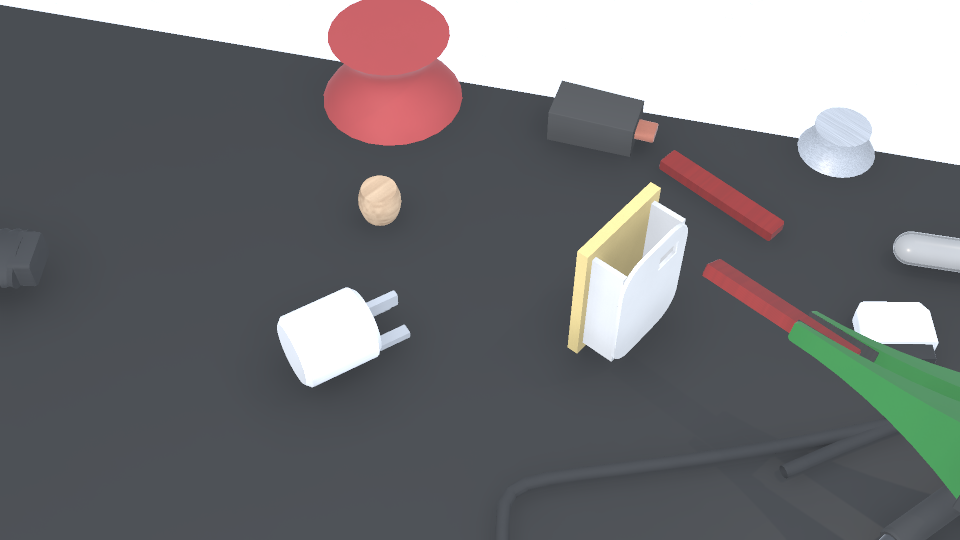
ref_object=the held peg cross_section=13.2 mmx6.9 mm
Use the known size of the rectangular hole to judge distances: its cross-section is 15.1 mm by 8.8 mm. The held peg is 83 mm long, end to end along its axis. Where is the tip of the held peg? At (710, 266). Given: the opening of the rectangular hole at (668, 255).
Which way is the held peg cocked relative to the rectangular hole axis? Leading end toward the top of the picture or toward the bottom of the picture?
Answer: up

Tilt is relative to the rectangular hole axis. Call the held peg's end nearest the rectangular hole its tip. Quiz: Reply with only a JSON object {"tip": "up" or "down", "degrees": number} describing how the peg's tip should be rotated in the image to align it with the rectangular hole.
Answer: {"tip": "down", "degrees": 2}

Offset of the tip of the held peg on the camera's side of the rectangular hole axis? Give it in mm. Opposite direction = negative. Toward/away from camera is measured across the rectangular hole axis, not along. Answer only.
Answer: 6

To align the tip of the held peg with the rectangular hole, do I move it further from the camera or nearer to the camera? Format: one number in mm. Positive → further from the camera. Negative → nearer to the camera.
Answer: 6

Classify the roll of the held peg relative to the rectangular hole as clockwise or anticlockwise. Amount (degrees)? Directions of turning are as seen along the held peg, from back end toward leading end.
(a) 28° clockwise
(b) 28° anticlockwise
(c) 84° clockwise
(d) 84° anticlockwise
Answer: a

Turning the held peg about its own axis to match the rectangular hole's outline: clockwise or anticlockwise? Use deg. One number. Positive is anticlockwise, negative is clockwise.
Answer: 28

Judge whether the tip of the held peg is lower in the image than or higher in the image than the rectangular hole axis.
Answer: higher

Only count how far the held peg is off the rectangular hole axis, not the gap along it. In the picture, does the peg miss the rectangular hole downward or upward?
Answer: It misses upward in the picture.

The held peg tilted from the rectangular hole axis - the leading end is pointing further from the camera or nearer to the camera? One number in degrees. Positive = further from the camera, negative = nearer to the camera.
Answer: 2

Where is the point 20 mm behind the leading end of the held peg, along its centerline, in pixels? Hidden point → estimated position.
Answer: (743, 288)

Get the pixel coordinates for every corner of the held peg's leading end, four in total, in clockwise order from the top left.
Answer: (706, 264), (717, 259), (713, 268), (702, 273)

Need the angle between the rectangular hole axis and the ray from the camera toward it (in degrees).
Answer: 73

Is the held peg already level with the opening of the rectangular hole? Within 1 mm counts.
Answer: no

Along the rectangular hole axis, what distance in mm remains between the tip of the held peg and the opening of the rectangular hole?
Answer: 23 mm

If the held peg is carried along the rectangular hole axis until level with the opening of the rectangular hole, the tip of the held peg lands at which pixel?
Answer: (672, 243)
